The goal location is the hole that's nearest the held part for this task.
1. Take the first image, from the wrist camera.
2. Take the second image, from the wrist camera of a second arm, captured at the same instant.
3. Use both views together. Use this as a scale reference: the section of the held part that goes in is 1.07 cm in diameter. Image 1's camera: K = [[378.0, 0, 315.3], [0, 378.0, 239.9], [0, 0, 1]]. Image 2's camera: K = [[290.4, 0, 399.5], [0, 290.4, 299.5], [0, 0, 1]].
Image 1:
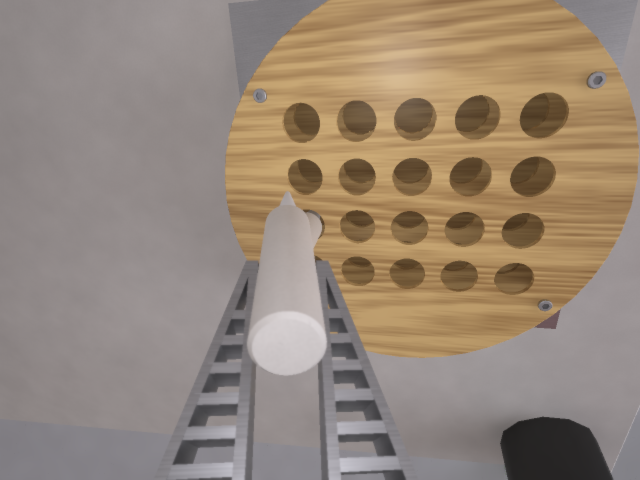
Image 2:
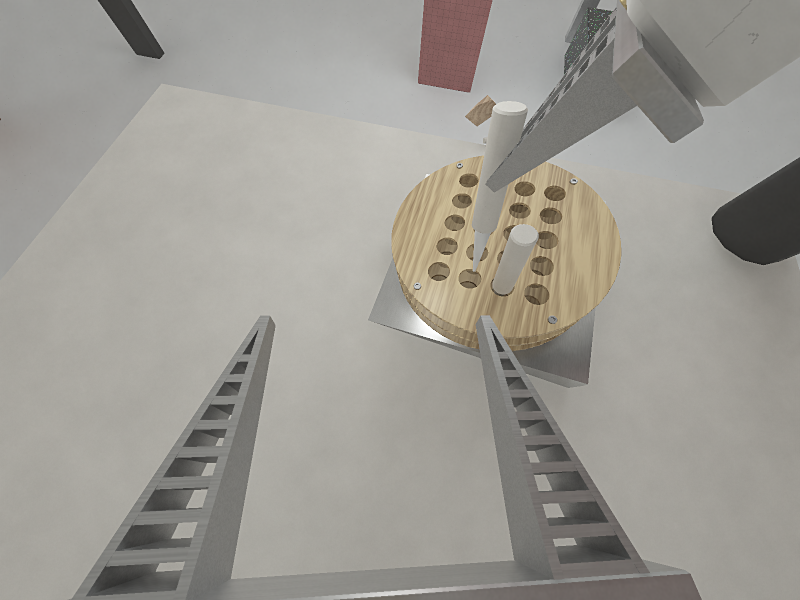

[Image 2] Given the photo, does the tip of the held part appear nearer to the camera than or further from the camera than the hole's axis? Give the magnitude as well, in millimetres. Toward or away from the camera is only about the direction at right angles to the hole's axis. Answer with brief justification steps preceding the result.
Image 2: tip at [474, 270], hole at [469, 278]
Image 1: tip at [287, 193], hole at [304, 177]
Let g be the gap along the axis, d the offset away from image 2's camera, and s the offset to the right in image 2
s ≈ 2.0 mm
In image 2 it looks 6.2 mm out along the axis: 0.48 g + 0.88 d - 0.01 s = 6.2
In image 1 it looks 10.2 mm out along the axis: 0.34 g - 0.68 d + 0.65 s = 10.2
Solving: g = 19.3 mm, d = -3.4 mm
Answer: nearer, 3.4 mm

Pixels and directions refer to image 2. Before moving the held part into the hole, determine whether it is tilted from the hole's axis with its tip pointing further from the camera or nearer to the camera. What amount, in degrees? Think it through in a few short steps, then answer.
Tip at [474, 270]
50 mm back along its center line: [487, 210]
If it were straight, that would be at [483, 226]
The difference has a component of 18.2 px further from the camera
At about 1.39 px/mm, that's 18.2 / 1.39 = 13.1 mm
Its tail end leans asin(13.1 / 50) = 15° that way, so its tip points nearer to the camera
Answer: nearer, 15°
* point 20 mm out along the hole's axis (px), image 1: [294, 189]
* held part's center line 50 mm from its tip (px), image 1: [287, 237]
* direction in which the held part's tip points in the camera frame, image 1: [-0.07, -0.40, 0.92]
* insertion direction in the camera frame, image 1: [0.20, -0.41, 0.89]
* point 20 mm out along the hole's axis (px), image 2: [472, 265]
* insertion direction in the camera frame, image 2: [0.12, 0.41, 0.90]
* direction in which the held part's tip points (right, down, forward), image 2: [0.04, 0.63, 0.78]
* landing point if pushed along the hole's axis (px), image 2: [471, 282]
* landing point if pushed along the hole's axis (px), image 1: [298, 181]

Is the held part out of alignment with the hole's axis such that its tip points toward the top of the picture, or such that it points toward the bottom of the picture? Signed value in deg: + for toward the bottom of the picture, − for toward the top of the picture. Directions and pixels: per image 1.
+1
